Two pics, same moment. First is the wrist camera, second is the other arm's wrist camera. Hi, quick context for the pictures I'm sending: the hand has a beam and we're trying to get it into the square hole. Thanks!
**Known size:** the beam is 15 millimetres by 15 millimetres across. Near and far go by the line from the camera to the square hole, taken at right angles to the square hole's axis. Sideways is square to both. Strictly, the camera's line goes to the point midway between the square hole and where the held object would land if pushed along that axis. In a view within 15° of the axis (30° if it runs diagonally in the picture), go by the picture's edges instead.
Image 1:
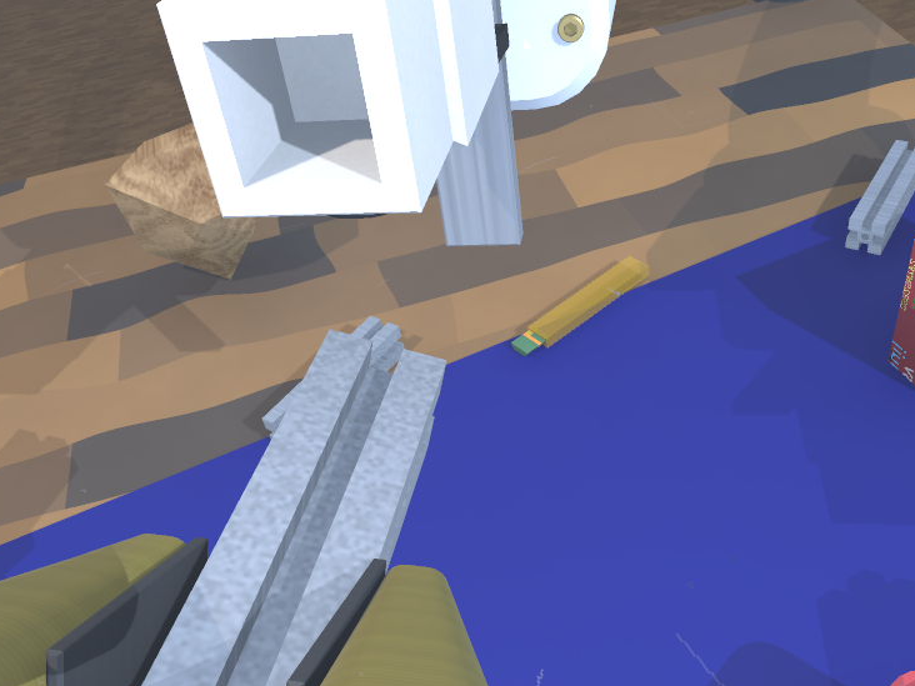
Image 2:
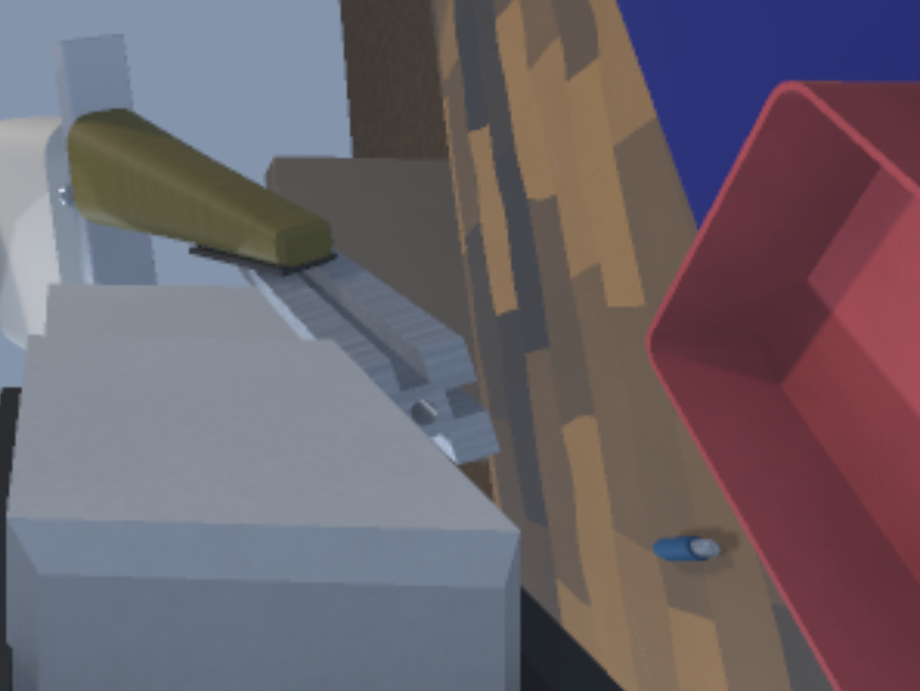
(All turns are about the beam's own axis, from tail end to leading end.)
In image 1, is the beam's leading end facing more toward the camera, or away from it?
away
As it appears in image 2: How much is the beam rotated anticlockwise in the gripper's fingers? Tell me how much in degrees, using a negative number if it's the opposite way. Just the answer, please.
+10
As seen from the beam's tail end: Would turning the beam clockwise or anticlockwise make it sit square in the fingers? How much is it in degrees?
anticlockwise, 10 degrees
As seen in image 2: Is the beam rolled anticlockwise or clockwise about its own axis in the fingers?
anticlockwise
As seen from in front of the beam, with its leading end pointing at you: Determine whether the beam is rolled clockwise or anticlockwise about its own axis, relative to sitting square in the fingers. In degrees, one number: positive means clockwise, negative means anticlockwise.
-10
